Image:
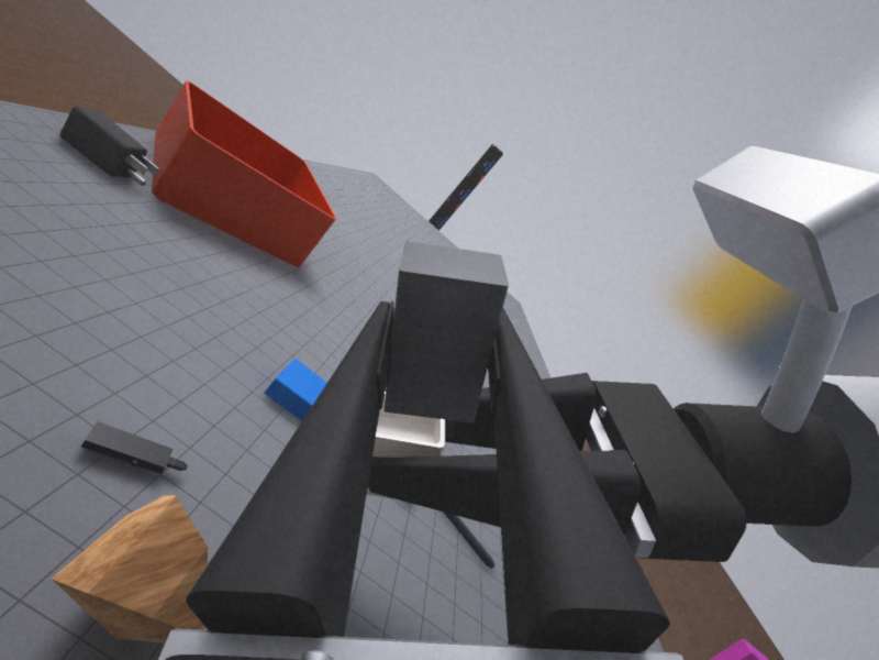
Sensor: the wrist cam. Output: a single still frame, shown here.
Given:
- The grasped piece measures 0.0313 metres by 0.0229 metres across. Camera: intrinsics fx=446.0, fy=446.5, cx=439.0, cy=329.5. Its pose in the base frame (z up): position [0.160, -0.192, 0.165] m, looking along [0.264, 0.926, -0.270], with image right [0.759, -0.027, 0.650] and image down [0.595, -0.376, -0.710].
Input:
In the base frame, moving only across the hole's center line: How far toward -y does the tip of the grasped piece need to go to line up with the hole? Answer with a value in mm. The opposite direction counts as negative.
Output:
-14.6

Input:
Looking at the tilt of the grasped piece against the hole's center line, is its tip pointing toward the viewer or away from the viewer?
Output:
away

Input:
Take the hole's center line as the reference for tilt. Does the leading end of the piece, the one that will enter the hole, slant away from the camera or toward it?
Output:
away

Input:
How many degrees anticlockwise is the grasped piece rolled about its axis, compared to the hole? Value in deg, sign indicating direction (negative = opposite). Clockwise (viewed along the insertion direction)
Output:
0

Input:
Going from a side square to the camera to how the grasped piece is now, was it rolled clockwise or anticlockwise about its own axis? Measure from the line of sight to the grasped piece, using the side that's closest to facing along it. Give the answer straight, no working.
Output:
anticlockwise

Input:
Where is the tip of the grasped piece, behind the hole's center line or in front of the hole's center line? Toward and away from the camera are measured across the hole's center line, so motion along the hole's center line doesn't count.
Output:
in front

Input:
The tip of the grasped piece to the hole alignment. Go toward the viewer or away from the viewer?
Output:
away

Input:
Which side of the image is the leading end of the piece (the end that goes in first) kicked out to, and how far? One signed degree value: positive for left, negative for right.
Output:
-4°

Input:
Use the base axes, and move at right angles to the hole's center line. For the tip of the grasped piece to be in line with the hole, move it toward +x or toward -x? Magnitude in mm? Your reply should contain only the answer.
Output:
7.8 mm -x

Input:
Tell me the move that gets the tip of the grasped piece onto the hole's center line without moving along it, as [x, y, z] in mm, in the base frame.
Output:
[-7.8, 14.6, -2.2]

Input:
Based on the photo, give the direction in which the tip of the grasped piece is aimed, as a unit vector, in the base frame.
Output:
[0.53, 0.17, -0.83]

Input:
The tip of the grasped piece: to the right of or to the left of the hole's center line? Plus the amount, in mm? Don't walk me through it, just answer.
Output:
9.3 mm right

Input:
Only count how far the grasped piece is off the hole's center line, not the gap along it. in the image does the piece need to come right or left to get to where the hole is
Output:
left
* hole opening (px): (400, 415)
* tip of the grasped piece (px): (430, 395)
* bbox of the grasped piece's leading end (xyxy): [383, 370, 474, 423]
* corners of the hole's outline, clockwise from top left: (364, 389), (440, 403), (440, 444), (354, 429)
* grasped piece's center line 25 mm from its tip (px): (440, 338)
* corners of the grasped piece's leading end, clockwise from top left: (390, 370), (471, 381), (474, 423), (383, 412)

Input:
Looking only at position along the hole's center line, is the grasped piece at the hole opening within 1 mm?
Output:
no
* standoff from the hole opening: 23.7 mm
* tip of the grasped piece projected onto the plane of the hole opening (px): (417, 443)
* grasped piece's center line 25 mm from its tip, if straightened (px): (445, 337)
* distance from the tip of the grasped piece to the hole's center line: 16.7 mm
